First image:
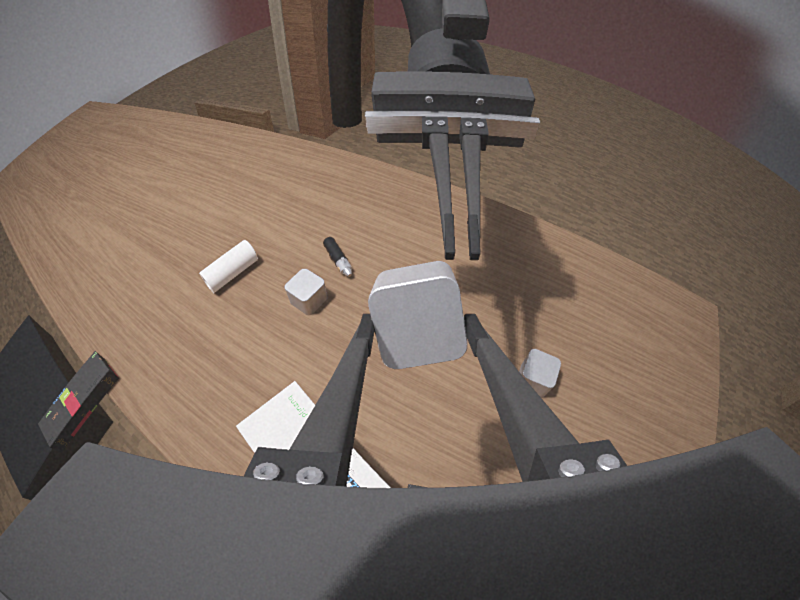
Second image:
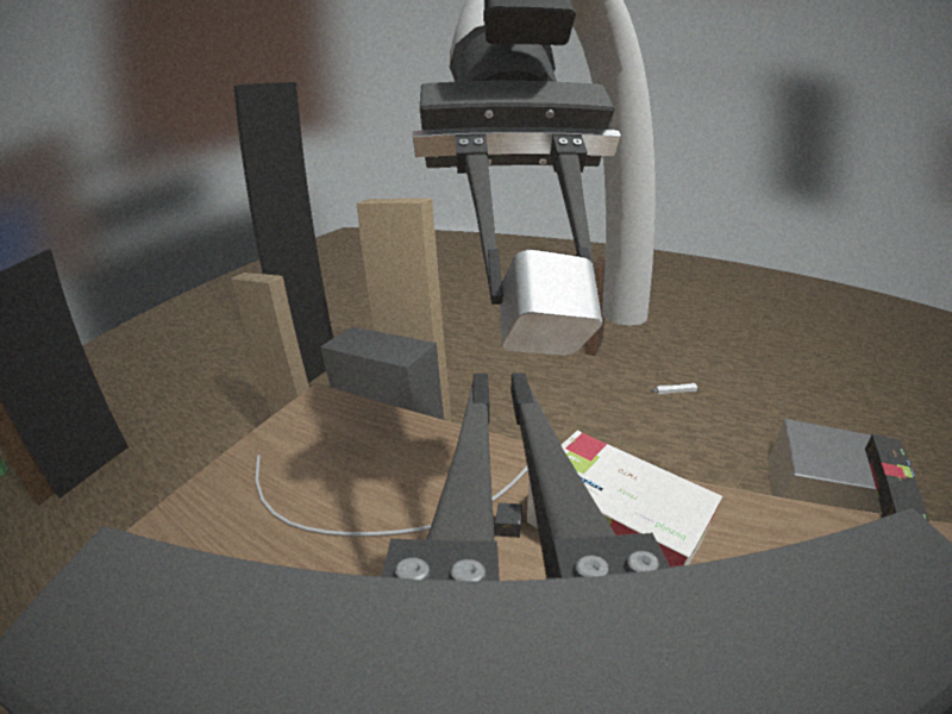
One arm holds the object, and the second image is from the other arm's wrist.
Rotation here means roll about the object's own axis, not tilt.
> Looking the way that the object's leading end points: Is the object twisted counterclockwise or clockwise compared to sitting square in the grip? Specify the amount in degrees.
counterclockwise, 12 degrees
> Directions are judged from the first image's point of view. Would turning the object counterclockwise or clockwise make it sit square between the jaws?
clockwise
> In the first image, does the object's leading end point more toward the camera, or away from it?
away
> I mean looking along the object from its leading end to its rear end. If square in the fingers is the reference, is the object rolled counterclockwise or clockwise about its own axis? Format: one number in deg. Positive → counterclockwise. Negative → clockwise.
-12
